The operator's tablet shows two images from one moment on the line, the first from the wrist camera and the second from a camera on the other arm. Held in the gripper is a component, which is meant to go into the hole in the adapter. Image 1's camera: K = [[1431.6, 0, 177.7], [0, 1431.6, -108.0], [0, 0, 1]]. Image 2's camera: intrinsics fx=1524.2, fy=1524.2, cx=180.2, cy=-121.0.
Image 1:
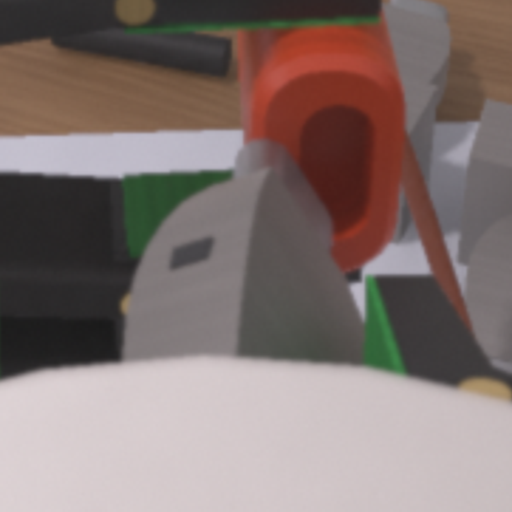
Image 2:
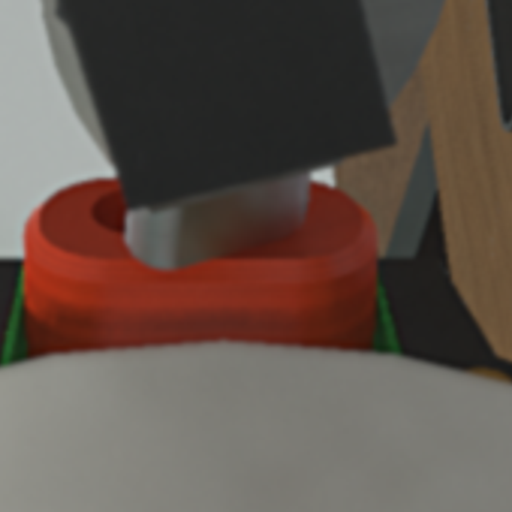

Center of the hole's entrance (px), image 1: (335, 174)
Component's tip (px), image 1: (285, 190)
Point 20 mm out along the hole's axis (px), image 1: (353, 286)
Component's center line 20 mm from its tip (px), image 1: (270, 315)
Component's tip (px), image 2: (216, 232)
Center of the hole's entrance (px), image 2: (198, 210)
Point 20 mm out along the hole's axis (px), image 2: (198, 11)
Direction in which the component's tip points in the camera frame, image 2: [-0.09, 0.91, 0.41]
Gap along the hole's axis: 0.11 cm
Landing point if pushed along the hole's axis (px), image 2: (216, 243)
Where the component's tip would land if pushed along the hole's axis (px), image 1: (284, 184)
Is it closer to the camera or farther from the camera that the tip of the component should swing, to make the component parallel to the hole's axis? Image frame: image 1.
Farther
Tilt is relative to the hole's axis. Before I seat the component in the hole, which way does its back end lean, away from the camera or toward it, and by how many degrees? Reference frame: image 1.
Away from the camera, by 4 degrees.
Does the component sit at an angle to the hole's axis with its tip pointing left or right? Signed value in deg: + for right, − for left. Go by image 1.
9
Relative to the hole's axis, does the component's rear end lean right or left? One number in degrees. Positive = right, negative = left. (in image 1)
-9
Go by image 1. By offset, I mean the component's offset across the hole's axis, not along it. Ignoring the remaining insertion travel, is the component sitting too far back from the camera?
Yes.
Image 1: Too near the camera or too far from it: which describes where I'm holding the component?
Too far from it.
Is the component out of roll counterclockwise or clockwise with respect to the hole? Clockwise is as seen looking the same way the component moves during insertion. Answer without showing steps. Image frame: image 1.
Counterclockwise
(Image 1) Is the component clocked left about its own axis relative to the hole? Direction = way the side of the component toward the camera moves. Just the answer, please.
Yes
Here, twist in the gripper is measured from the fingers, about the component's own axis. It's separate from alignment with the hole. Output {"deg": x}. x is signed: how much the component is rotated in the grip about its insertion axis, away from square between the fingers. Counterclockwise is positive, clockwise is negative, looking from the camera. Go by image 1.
{"deg": 30}
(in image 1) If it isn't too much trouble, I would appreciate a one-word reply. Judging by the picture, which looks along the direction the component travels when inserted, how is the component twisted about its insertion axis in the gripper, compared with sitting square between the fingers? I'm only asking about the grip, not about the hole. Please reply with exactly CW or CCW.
CCW
